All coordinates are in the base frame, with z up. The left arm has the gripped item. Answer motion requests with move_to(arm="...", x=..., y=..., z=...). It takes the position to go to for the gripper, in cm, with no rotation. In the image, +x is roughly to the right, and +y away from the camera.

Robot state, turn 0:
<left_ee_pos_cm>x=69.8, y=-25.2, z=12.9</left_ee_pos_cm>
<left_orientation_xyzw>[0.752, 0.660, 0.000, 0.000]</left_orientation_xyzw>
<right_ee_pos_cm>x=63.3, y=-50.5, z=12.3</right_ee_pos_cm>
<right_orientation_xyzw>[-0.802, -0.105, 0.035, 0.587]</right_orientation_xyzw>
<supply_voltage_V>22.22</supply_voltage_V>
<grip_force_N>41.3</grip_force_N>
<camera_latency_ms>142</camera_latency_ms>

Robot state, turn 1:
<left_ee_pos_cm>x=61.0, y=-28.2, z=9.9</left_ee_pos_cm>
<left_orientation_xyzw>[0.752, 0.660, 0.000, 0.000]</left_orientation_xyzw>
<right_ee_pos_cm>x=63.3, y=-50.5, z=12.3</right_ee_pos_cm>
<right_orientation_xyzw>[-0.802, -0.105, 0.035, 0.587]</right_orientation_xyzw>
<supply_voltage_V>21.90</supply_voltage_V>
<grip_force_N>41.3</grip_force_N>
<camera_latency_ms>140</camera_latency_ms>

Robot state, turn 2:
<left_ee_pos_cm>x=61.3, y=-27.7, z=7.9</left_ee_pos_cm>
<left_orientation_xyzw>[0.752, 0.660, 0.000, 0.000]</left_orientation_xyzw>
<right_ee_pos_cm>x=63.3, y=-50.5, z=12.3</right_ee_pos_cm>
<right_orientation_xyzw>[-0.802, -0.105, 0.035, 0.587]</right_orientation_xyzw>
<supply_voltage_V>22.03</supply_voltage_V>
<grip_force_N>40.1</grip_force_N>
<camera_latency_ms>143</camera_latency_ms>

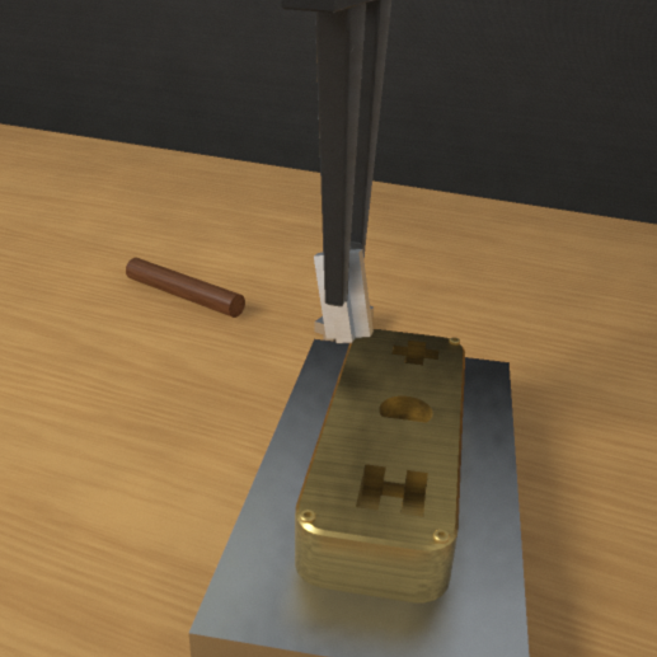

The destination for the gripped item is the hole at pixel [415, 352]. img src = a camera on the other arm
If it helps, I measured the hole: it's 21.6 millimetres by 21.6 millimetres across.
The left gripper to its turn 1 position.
move_to(arm="left", x=61.0, y=-28.2, z=9.9)
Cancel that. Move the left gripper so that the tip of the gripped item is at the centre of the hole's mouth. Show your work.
Now at x=61.3, y=-27.7, z=7.9
Move by x=3.0, y=1.4, z=-1.4
x: 61.3 + 3.0 = 64.3
y: -27.7 + 1.4 = -26.3
z: 7.9 - 1.4 = 6.5
Answer: move_to(arm="left", x=64.3, y=-26.3, z=6.5)
